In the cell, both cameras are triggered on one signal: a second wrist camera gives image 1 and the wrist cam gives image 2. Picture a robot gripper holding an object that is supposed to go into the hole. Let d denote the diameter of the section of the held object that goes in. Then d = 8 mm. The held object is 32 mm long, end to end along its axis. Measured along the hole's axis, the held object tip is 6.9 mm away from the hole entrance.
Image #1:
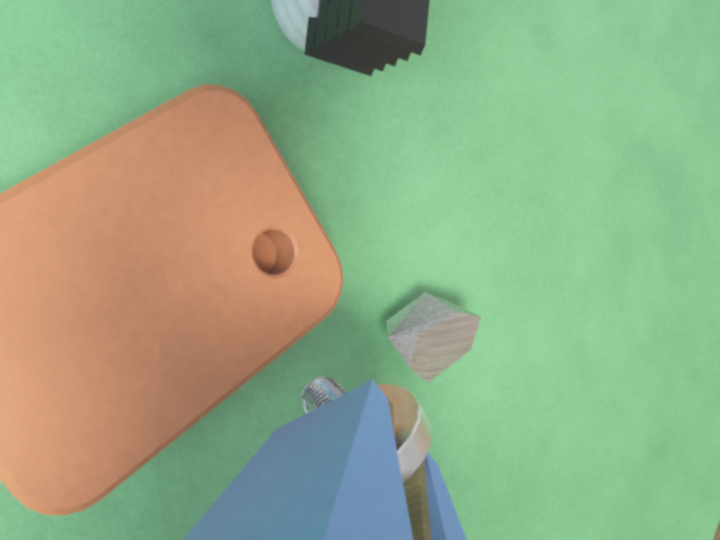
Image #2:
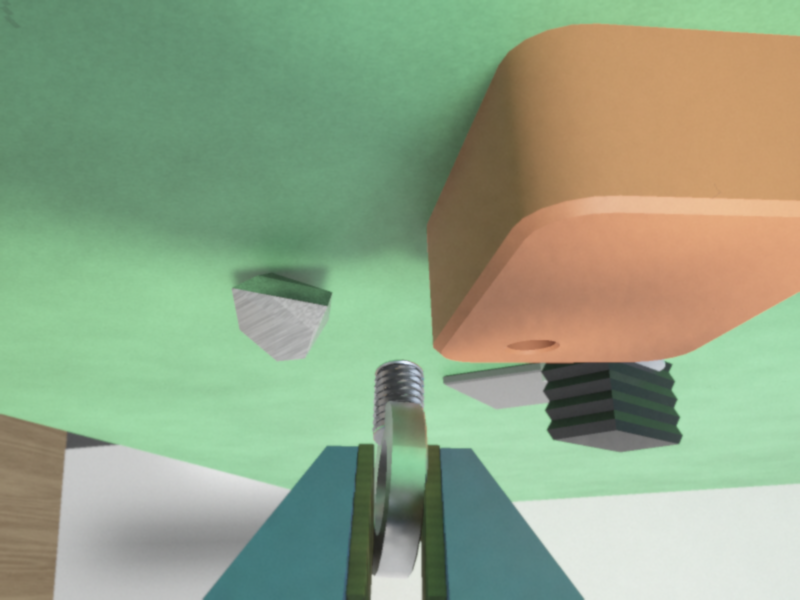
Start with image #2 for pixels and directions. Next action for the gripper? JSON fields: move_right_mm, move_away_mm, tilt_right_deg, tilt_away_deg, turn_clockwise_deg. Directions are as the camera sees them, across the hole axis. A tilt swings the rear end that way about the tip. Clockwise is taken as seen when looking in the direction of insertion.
{"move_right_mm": 22.3, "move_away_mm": 15.9, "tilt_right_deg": 1, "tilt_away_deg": 21, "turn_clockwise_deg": 0}
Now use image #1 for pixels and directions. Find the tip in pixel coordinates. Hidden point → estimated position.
[320, 395]
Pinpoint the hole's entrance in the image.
[275, 251]
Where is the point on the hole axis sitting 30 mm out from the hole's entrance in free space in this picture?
[362, 242]
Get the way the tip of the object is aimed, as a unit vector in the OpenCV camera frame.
[-0.33, -0.24, 0.91]
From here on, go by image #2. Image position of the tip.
[399, 372]
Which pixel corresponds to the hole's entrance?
[531, 347]
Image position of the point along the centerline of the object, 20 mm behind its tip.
[397, 487]
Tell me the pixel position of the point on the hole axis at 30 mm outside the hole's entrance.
[547, 522]
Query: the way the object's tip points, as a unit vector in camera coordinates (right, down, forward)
[0.01, -0.78, 0.63]
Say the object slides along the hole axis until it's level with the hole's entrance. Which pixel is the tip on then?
[397, 330]
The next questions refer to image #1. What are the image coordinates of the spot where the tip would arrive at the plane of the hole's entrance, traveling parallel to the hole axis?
[302, 392]
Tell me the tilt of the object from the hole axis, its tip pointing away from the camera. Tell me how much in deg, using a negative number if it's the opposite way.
12
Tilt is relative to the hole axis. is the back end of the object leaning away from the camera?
no
